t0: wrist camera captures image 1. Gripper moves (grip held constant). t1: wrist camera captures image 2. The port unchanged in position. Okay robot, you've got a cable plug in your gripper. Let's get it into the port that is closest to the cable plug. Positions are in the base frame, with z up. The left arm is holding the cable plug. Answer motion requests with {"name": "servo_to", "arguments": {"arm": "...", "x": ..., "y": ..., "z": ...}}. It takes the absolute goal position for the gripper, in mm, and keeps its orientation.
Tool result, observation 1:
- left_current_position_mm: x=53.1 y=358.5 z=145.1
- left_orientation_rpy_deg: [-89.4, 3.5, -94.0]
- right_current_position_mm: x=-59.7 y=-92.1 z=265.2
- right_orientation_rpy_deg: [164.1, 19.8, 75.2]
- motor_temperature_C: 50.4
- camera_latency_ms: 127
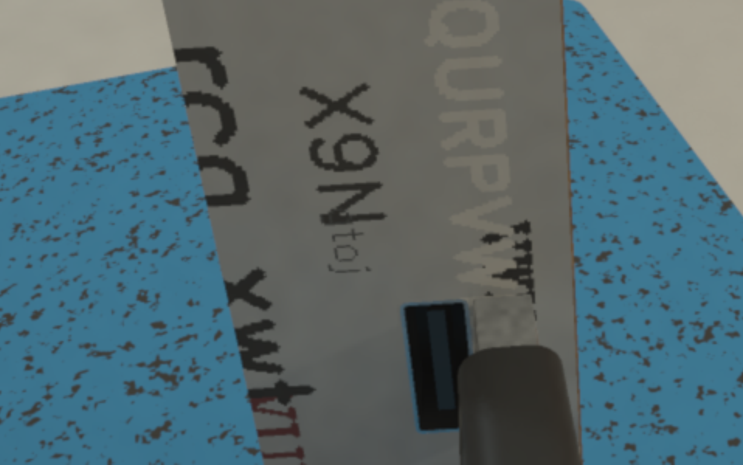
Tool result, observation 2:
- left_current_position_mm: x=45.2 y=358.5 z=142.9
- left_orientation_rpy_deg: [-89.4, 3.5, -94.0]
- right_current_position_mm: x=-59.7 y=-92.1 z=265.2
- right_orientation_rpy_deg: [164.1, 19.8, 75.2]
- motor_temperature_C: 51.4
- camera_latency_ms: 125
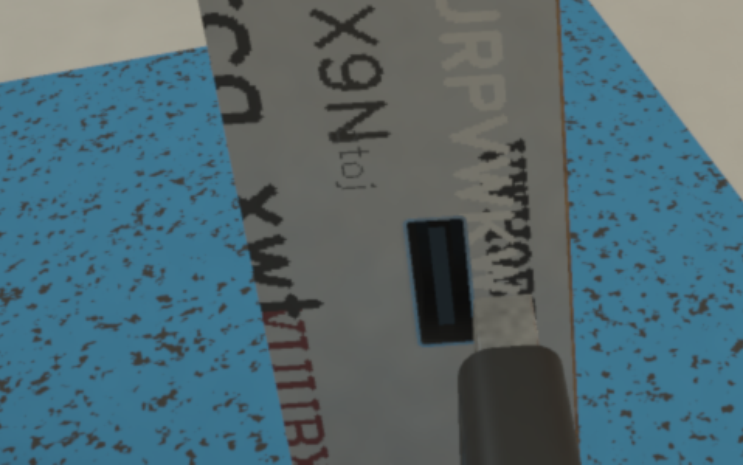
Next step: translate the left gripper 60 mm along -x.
{"name": "servo_to", "arguments": {"arm": "left", "x": -14.8, "y": 358.5, "z": 142.9}}
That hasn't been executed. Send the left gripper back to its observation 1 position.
{"name": "servo_to", "arguments": {"arm": "left", "x": 53.1, "y": 358.5, "z": 145.1}}
